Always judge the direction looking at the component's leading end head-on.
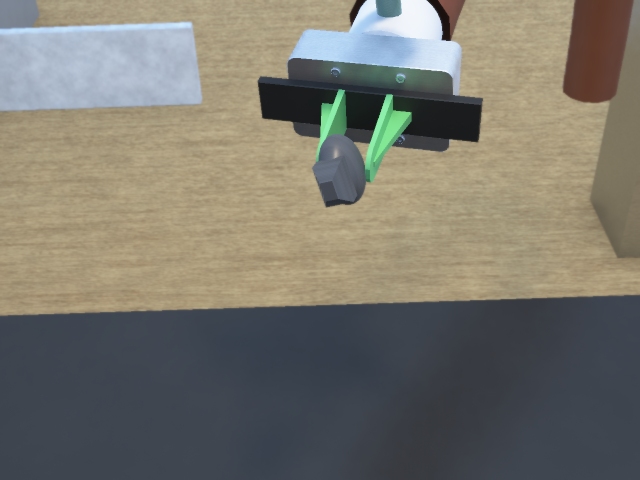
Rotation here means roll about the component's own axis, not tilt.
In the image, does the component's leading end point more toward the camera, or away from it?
Toward
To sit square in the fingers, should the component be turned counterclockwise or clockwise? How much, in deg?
20° clockwise
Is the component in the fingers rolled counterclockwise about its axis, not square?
Yes
